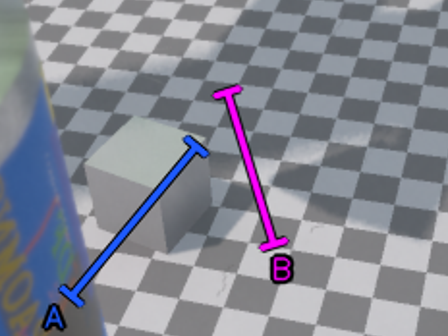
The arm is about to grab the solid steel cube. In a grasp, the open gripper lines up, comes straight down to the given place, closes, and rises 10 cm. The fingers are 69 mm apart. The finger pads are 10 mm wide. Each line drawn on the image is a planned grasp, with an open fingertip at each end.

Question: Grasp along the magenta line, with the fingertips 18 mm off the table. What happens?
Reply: The fingers miss it, and close on air.
